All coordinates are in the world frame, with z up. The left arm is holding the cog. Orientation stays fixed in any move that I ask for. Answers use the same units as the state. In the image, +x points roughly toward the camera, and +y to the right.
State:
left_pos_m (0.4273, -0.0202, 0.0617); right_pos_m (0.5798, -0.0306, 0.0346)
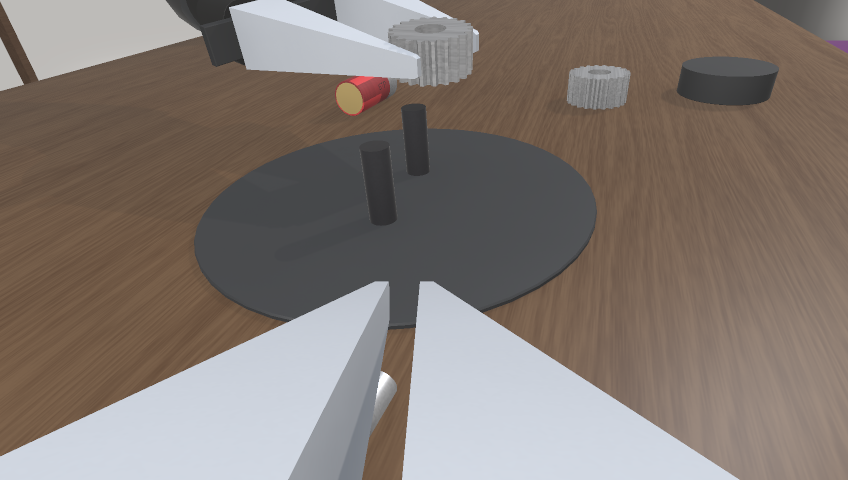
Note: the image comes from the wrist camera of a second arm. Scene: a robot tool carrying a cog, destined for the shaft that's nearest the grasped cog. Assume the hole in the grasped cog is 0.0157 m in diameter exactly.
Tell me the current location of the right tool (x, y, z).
(0.5798, -0.0306, 0.0346)
